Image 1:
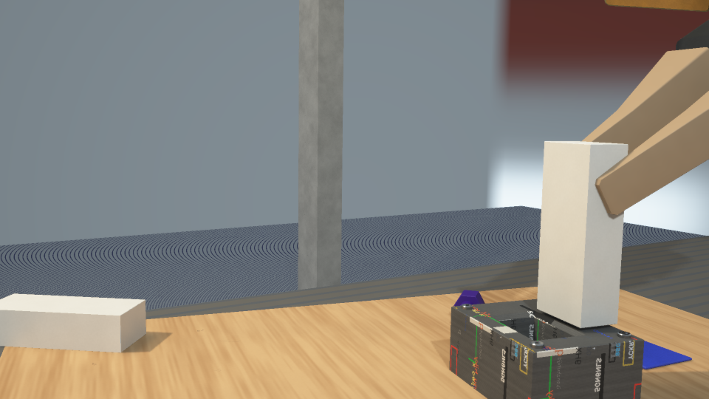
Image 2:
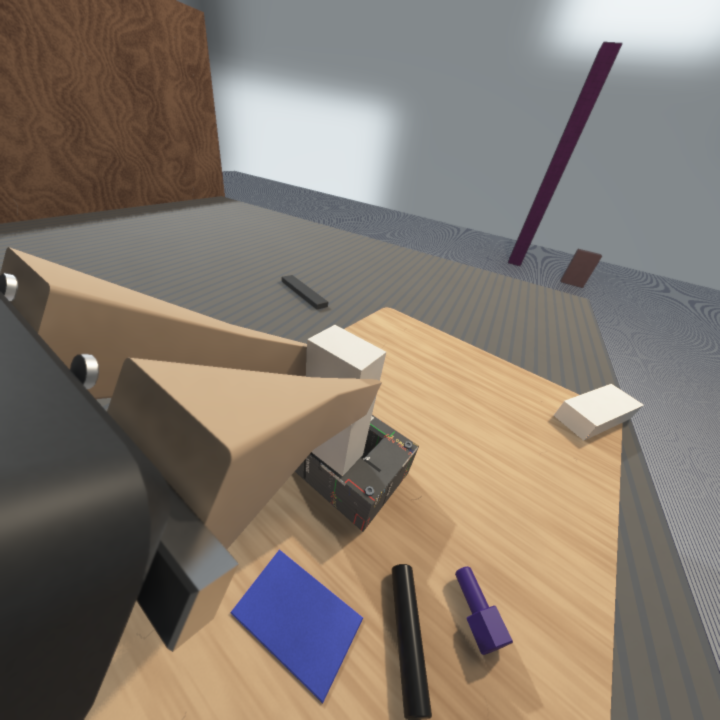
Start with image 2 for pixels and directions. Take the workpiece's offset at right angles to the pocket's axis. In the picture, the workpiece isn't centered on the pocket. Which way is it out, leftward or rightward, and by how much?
Leftward, 11.3 mm
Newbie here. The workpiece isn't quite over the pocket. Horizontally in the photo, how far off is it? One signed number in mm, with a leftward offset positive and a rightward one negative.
+11.3 mm
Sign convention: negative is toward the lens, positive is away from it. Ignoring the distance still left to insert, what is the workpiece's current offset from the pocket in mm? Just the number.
-18.1
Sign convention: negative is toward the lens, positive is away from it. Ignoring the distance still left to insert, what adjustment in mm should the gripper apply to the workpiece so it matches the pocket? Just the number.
18.1
